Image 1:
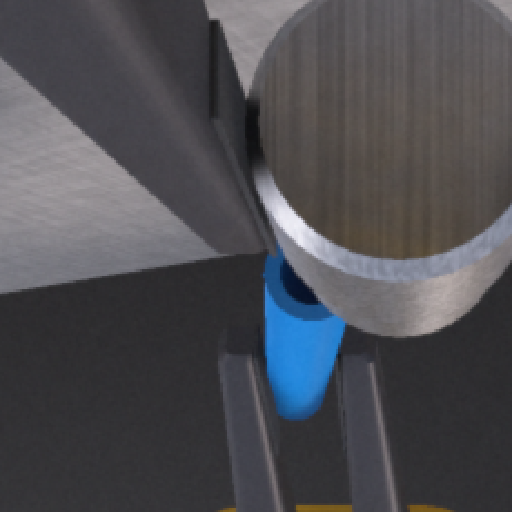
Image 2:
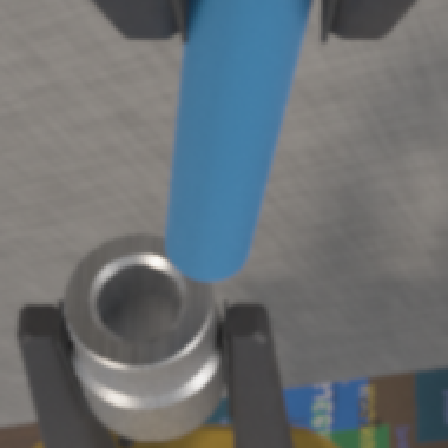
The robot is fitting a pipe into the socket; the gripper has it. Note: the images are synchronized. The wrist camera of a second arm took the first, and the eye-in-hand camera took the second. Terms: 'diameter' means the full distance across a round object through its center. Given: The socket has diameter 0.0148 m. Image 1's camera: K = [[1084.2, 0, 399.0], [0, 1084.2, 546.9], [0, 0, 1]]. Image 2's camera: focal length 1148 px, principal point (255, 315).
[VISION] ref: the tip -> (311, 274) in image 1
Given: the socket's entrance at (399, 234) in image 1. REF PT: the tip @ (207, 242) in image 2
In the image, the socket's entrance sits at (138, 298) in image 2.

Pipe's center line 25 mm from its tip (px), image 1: (306, 314)
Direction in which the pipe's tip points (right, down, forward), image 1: [0.12, -0.02, -0.99]
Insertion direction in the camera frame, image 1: [0.00, 0.00, -1.00]
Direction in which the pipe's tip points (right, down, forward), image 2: [-0.12, 0.39, 0.91]
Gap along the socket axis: 20.6 mm
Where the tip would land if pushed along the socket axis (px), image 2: (212, 298)
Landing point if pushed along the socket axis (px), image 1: (298, 233)

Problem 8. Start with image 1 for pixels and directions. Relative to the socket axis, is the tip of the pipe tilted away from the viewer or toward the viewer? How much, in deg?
0°

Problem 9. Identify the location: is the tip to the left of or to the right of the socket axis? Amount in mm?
12.6 mm left

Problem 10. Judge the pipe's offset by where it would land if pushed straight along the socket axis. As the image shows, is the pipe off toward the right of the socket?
No

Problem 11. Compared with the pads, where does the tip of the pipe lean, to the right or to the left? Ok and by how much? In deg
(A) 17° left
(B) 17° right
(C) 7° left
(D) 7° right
D

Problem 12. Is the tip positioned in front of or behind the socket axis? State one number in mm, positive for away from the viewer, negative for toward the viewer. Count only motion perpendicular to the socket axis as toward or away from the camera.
+2.2

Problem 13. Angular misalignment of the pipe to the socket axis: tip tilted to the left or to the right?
Right

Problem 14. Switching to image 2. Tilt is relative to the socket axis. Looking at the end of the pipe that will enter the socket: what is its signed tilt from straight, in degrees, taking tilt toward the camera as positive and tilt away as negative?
-2°

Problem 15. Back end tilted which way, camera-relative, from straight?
Toward the camera.
